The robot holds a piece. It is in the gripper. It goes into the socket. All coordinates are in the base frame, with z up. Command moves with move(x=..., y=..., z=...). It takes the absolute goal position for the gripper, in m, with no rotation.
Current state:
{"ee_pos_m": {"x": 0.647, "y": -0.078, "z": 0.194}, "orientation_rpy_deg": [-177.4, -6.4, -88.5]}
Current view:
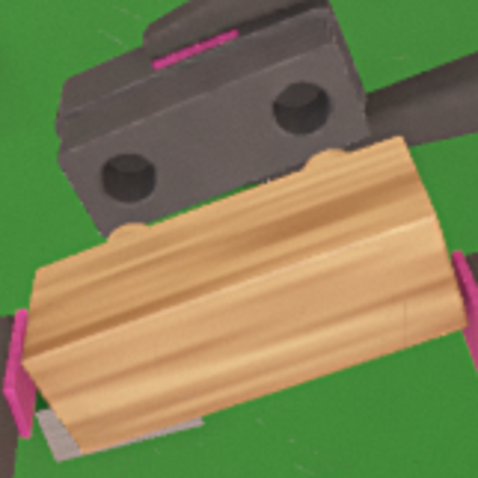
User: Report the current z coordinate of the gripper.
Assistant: 0.194 m
